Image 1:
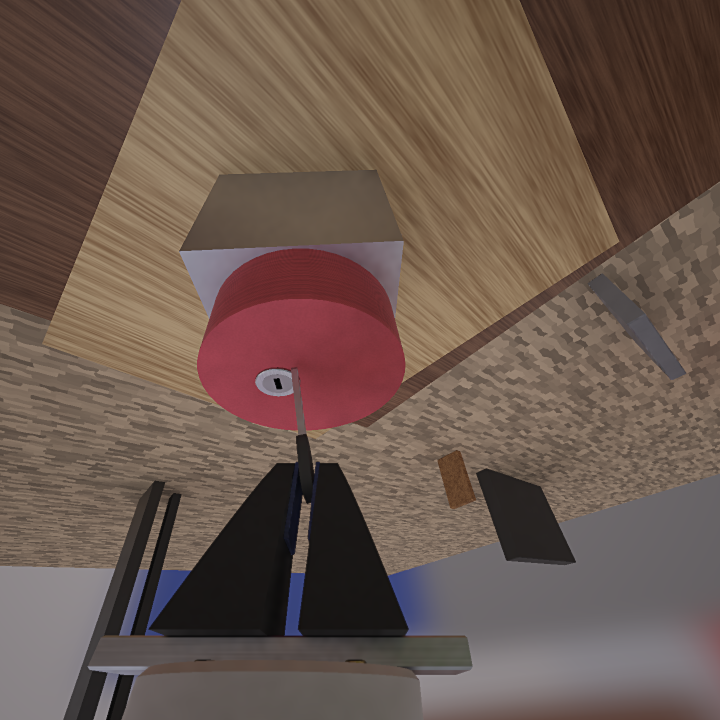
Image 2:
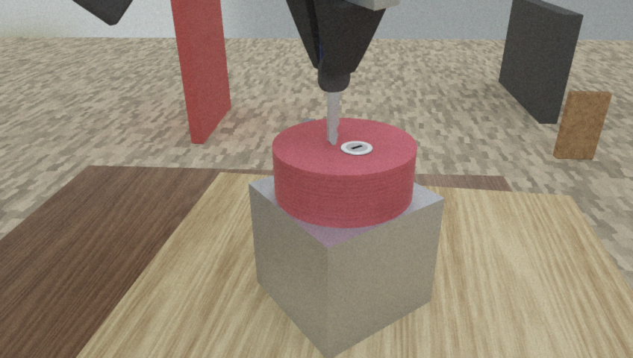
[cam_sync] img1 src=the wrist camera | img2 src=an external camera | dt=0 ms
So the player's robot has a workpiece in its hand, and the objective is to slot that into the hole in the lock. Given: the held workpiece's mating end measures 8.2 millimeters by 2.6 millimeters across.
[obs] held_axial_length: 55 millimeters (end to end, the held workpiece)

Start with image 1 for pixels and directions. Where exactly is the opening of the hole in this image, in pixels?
(278, 383)
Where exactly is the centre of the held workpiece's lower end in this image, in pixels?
(294, 368)
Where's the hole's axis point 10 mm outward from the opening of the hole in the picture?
(276, 401)
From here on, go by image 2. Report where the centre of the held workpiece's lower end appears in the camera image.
(333, 144)
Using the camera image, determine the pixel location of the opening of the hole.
(356, 147)
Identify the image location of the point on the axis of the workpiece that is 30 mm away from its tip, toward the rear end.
(333, 97)
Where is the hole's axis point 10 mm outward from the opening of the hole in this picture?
(357, 132)
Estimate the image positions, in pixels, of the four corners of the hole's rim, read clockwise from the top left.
(350, 148), (360, 144), (363, 146), (352, 149)
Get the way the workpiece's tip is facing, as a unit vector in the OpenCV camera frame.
[-0.01, 0.95, 0.32]
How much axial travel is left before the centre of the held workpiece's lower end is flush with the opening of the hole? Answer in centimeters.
0.17 cm
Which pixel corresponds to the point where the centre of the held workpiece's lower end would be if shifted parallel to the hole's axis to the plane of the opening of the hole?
(333, 146)
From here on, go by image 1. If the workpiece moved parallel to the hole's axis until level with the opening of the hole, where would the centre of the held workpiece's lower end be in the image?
(294, 365)
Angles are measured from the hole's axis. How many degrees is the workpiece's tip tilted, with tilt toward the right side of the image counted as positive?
-7.9°
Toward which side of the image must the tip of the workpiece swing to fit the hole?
Right
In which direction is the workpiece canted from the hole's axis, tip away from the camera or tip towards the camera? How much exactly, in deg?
Towards, 4.5°
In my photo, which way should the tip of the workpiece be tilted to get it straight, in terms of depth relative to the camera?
Away from the camera
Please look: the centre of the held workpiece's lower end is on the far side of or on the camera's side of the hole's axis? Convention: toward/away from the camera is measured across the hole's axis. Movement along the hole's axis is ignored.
Camera's side
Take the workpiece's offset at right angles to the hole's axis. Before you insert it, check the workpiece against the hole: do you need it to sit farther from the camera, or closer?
Farther
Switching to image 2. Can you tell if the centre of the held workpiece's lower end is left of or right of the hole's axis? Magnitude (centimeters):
Left, 1.51 cm
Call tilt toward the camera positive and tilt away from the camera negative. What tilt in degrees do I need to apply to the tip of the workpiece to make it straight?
-9.1°
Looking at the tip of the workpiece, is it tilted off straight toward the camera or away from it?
Toward
